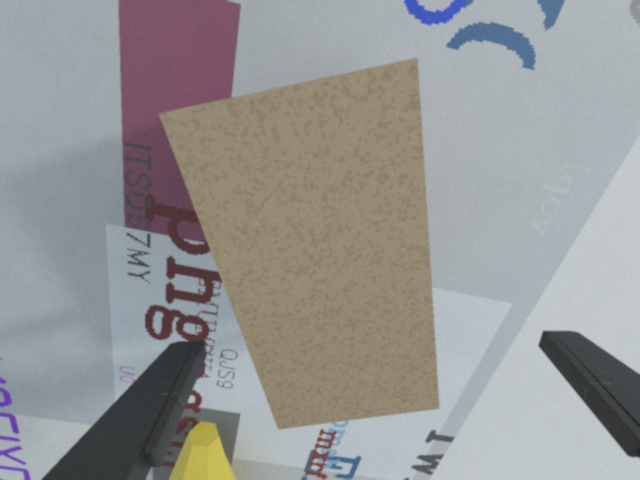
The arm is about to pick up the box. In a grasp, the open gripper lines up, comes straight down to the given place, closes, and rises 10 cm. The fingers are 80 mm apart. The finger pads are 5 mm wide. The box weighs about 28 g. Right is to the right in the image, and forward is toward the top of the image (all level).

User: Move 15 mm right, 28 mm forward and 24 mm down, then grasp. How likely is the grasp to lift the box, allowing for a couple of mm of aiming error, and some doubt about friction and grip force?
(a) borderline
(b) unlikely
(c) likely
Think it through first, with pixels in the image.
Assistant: Open fingertips: (275, 202) and (573, 191)
Their height above the table: 11 mm
Way in: a finger hits the box at (245, 290).
Answer: b

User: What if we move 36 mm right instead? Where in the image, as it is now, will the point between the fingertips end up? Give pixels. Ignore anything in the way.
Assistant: (522, 342)

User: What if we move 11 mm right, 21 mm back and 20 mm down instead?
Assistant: (391, 349)

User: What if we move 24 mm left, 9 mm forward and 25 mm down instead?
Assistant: (279, 259)
